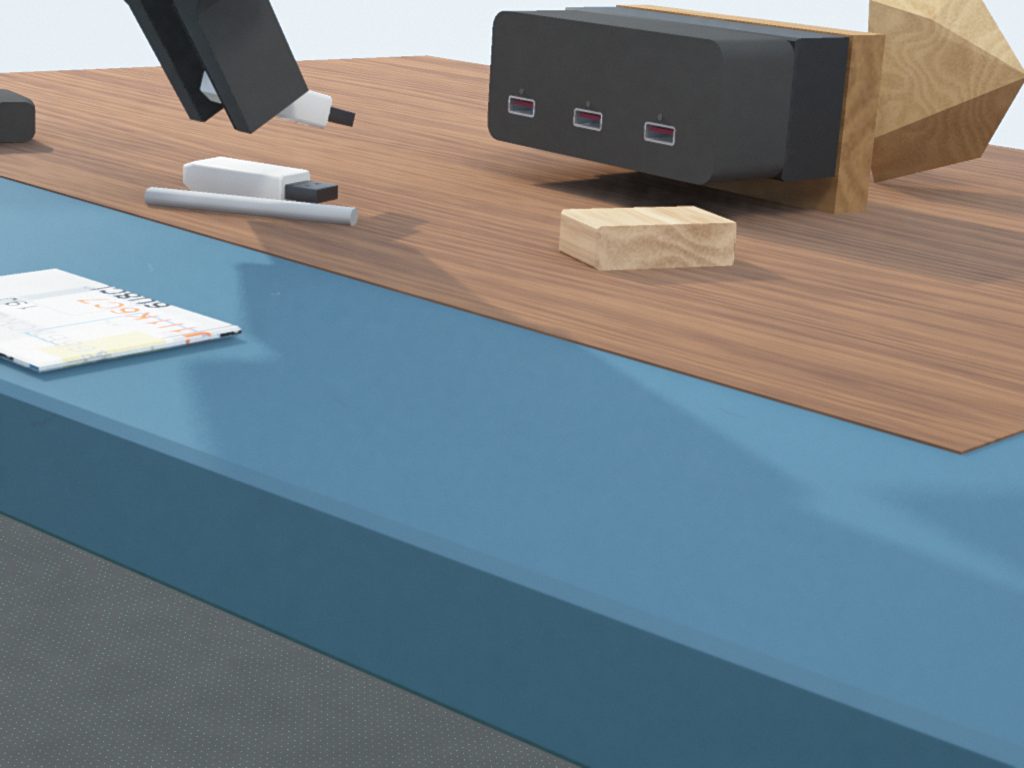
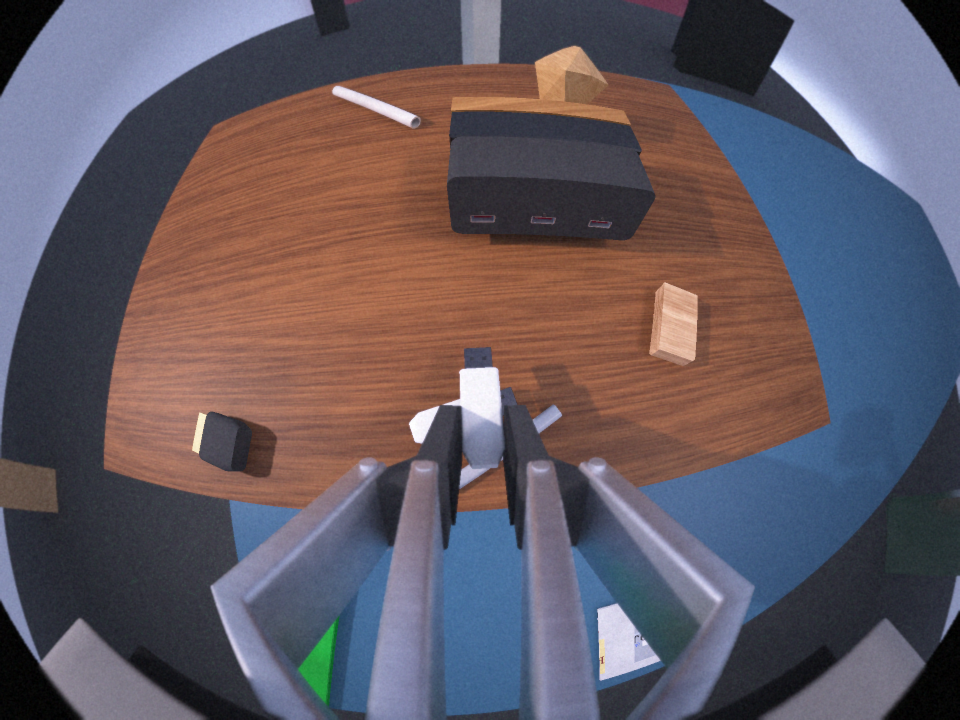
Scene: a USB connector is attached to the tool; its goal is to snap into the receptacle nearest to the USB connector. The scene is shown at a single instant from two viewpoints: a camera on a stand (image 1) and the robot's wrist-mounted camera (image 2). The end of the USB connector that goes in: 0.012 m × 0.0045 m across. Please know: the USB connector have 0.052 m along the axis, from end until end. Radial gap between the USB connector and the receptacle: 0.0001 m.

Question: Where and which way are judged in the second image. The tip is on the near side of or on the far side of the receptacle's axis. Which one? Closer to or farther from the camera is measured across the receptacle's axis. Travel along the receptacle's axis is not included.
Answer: far side
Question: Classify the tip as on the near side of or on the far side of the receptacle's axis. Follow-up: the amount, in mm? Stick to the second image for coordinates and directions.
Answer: far side, 1.0 mm
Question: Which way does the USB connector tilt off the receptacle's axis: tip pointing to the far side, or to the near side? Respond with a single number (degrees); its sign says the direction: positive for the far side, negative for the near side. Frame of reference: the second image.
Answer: 15
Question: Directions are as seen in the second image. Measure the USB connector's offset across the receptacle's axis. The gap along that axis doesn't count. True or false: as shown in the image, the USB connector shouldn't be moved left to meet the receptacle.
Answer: True
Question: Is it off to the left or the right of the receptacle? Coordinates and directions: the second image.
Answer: left
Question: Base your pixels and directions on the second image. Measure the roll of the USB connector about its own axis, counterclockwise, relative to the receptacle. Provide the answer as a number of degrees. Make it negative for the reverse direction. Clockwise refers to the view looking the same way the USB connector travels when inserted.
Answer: 0
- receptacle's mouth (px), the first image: (521, 106)
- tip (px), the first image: (342, 117)
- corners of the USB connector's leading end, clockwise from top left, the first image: (332, 108), (356, 113), (353, 127), (328, 122)
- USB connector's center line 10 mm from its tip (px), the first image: (318, 111)
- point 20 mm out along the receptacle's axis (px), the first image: (477, 108)
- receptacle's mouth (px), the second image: (482, 218)
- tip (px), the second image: (477, 350)
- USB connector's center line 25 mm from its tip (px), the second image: (480, 401)
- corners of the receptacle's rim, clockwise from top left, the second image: (471, 216), (494, 216), (493, 221), (471, 221)
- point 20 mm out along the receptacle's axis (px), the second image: (482, 248)
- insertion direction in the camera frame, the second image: [0.00, -0.95, 0.32]
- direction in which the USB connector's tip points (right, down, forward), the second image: [-0.06, -0.83, 0.55]
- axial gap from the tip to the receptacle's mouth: 74.4 mm
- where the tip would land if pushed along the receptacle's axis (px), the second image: (478, 219)
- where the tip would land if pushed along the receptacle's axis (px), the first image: (516, 108)
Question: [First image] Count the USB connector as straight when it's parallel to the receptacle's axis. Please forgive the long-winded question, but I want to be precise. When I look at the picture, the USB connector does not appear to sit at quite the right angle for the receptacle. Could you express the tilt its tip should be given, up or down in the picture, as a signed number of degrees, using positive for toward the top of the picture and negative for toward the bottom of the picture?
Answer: +14°
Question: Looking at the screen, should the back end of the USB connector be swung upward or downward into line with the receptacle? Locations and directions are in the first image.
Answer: downward
